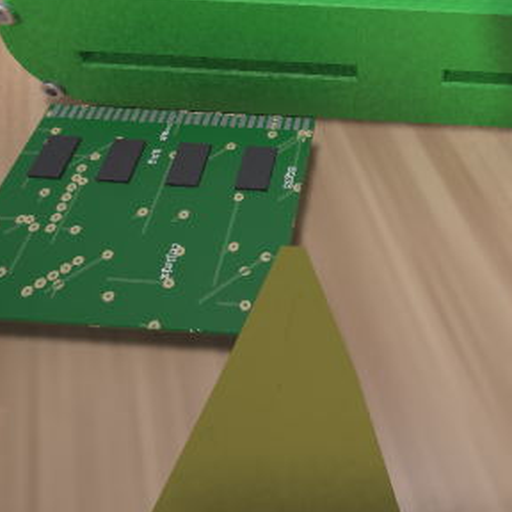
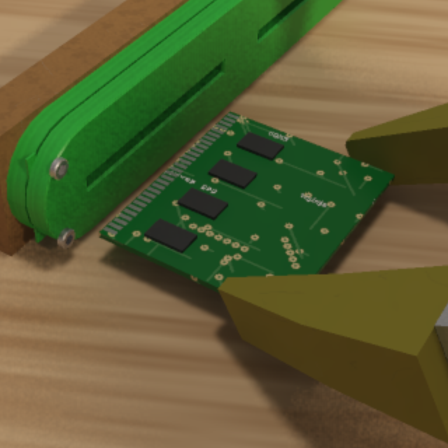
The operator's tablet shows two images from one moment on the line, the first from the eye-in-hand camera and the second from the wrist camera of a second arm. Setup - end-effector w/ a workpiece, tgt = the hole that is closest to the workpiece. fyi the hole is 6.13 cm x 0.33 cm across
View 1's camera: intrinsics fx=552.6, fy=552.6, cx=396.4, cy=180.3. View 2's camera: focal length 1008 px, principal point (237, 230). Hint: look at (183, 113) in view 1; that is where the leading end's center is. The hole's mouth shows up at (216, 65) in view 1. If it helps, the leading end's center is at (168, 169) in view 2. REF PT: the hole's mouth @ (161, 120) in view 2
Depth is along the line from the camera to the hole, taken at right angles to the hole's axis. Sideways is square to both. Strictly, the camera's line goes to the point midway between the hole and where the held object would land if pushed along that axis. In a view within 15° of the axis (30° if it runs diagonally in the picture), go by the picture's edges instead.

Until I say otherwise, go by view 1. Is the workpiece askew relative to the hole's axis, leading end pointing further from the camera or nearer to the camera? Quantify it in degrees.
0.0°
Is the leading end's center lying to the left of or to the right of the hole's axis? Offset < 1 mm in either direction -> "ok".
Left
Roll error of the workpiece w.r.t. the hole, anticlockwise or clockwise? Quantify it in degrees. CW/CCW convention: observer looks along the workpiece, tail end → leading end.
0.0°
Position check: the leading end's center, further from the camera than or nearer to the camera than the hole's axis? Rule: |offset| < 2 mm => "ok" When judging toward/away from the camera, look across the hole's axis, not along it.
Further
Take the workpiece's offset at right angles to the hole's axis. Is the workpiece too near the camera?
No
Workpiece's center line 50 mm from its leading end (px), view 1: (96, 325)
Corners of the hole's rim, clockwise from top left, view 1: (76, 52), (354, 67), (355, 78), (83, 64)
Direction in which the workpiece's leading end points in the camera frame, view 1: [0.06, -0.80, 0.60]
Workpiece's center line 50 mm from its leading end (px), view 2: (342, 242)
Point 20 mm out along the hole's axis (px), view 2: (226, 147)
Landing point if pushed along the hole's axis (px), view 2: (145, 159)
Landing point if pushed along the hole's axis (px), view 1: (192, 90)
